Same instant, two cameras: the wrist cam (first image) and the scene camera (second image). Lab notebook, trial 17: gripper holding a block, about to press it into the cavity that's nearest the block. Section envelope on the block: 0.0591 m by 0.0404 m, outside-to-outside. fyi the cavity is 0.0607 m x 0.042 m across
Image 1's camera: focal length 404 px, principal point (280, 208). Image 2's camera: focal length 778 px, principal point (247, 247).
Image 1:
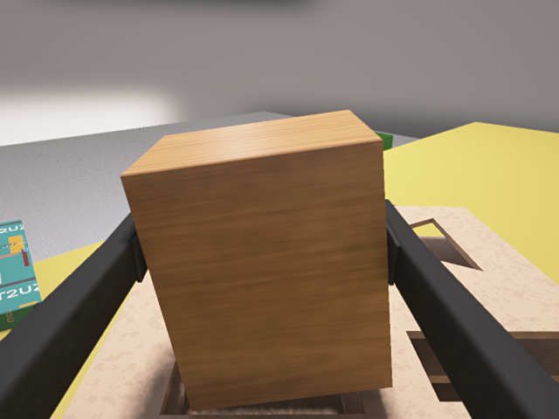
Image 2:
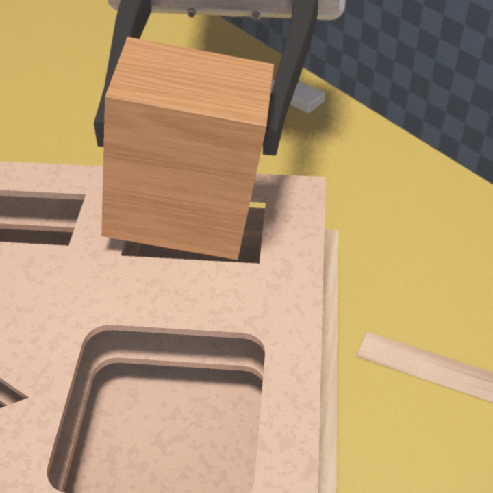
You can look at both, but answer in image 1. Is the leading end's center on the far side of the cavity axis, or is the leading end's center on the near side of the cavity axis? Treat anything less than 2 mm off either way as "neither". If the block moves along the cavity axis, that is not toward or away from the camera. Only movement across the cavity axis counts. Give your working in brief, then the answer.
Image 1: leading end at (288, 351), cavity at (264, 362)
Image 2: leading end at (176, 216), cavity at (195, 225)
Let g be the gap along the axis, d the offset away from image 1's camera, and s the offset to the right in image 1
s ≈ 8.3 mm
In image 1 it looks 3.6 mm out along the axis: 0.73 g + 0.68 d - 0.03 s = 3.6
In image 2 it looks 4.8 mm out along the axis: 0.71 g - 0.69 d + 0.16 s = 4.8
Solving: g = 5.1 mm, d = 0.2 mm
Answer: neither
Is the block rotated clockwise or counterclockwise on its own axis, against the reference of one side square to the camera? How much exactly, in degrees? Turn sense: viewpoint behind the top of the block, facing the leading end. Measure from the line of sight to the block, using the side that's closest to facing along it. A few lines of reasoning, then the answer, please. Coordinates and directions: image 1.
Across its leading end, its midline runs from (202, 361) to (375, 340)
Square to the camera, that would run from (201, 366) to (374, 336)
So it's rolled about 4° clockwise
Answer: clockwise, 4°
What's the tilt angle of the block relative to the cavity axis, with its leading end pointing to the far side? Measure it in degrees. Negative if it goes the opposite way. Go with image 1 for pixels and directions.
1
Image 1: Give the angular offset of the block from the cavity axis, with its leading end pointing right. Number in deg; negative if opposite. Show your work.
Leading end at (288, 351)
50 mm back along its center line: (266, 217)
If it were straight, that would be at (294, 215)
The difference has a component of 28.0 px left
At about 3.44 px/mm, that's 28.0 / 3.44 = 8.1 mm
Its top leans asin(8.1 / 50) = 9° that way, so its leading end points right
Answer: 9
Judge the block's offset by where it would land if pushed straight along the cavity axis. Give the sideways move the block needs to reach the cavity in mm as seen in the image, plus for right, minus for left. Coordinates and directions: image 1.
-8.3 mm
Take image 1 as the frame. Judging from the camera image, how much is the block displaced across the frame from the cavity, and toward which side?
8.3 mm toward the right
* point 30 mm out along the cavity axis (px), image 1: (265, 287)
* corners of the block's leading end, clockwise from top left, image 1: (210, 323), (363, 304), (392, 388), (191, 412)
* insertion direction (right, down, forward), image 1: [-0.03, 0.93, 0.38]
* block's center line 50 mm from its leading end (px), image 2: (187, 128)
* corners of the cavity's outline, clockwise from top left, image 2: (137, 190), (266, 197), (259, 263), (120, 255)
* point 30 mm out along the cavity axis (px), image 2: (191, 175)
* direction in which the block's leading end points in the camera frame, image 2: [-0.15, 0.67, 0.72]
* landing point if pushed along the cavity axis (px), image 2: (177, 224)
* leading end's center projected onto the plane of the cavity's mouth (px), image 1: (288, 362)
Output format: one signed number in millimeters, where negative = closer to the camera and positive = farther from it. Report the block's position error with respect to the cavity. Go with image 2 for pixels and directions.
1.9
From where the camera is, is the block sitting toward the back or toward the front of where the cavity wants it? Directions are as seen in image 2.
back
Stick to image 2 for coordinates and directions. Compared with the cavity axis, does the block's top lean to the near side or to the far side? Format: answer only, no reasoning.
near side
